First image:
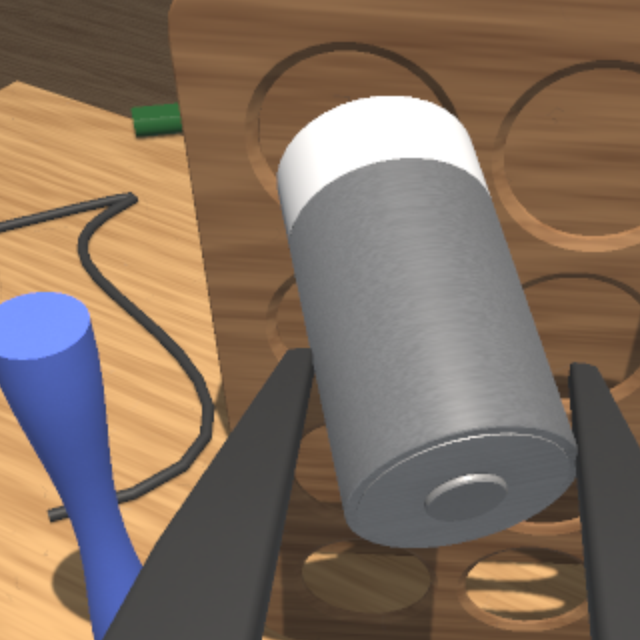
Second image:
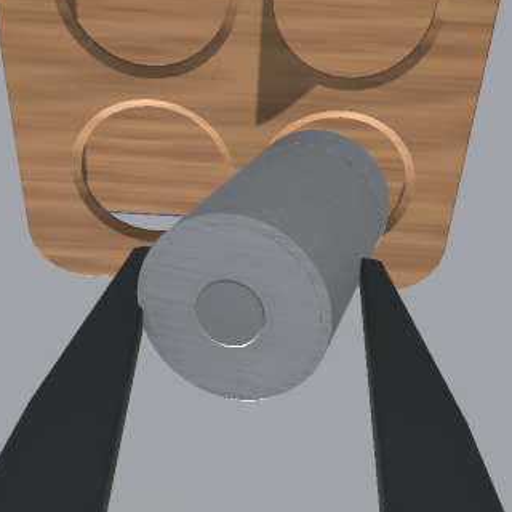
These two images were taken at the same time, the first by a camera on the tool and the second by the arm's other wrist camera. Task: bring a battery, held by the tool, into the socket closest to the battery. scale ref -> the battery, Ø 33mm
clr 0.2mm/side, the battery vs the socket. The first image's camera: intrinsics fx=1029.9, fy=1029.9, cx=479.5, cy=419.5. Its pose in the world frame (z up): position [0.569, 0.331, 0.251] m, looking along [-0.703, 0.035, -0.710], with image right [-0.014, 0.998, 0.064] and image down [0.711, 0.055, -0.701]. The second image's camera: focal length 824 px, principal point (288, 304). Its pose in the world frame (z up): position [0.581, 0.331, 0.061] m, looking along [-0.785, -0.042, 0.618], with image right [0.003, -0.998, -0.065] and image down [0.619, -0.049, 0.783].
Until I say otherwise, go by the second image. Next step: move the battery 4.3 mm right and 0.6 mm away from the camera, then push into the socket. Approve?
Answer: No. Swing the battery's back end 14 deg right and 15 deg away from the camera, pivoting on its tip. Then make that move, and push it straight in.
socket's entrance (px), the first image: (354, 147)
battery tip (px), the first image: (376, 173)
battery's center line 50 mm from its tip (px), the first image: (446, 426)
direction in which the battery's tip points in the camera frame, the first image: [-0.25, -0.83, 0.50]
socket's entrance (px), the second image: (334, 185)
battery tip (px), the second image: (316, 202)
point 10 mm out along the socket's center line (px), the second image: (336, 207)
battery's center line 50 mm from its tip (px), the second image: (251, 286)
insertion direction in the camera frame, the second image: [0.00, -0.62, 0.78]
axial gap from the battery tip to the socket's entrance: 7.9 mm
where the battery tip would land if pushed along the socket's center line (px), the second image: (315, 184)
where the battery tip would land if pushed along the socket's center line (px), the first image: (380, 148)
